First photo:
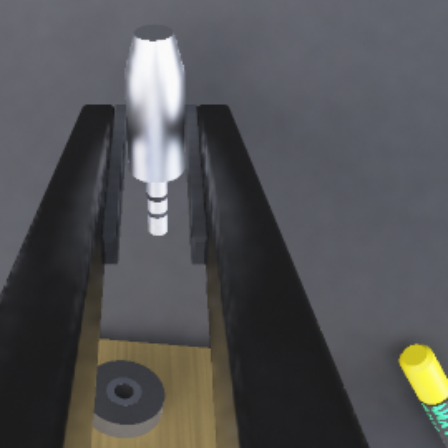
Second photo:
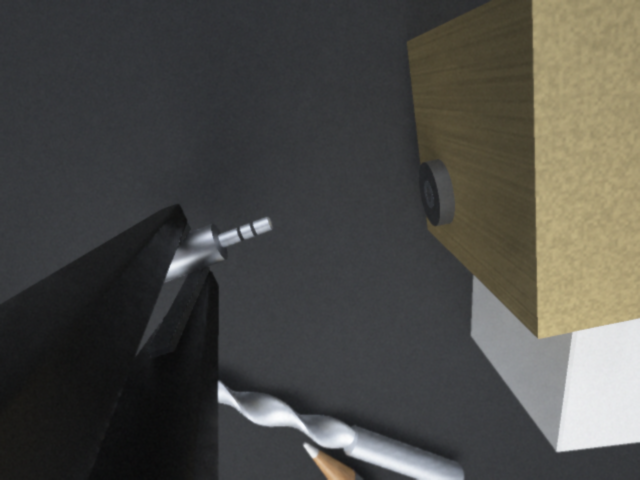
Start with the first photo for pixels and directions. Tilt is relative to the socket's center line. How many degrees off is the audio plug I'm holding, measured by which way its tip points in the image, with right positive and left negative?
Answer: 8.1°

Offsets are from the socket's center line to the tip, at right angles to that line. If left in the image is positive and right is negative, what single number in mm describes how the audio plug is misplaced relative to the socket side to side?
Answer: -2 mm

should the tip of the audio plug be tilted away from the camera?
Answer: no

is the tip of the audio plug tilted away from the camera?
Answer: yes

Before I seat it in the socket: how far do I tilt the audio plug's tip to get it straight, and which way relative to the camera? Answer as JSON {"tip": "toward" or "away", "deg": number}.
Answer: {"tip": "toward", "deg": 2.9}

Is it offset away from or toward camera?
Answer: Toward

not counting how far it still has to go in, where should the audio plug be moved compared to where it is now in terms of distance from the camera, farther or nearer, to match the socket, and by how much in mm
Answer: farther, 1 mm

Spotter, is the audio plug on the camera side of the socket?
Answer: Yes
